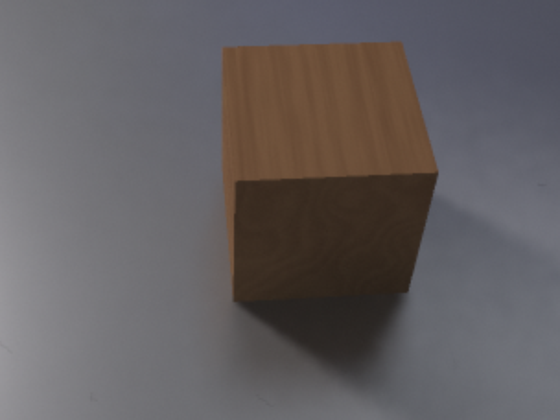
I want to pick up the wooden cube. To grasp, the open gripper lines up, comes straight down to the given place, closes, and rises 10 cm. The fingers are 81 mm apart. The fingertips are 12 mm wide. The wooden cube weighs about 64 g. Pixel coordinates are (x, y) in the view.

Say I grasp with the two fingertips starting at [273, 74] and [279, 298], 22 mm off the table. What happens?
It's held firmly, and lifts cleanly.
